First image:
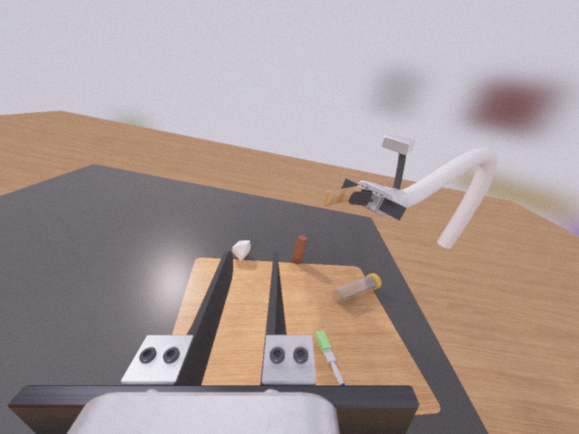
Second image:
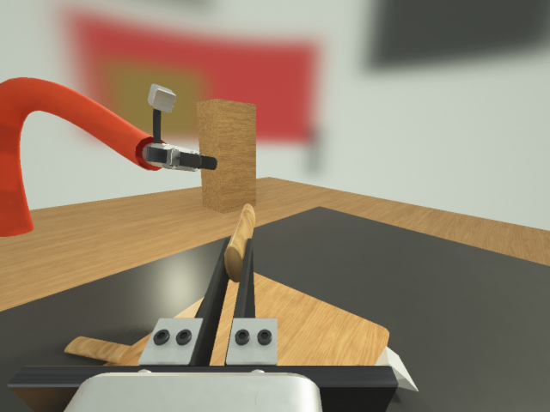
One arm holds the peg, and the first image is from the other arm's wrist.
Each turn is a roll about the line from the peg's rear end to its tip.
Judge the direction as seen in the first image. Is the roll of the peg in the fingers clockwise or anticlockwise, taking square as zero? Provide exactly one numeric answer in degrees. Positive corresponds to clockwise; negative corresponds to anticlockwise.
5
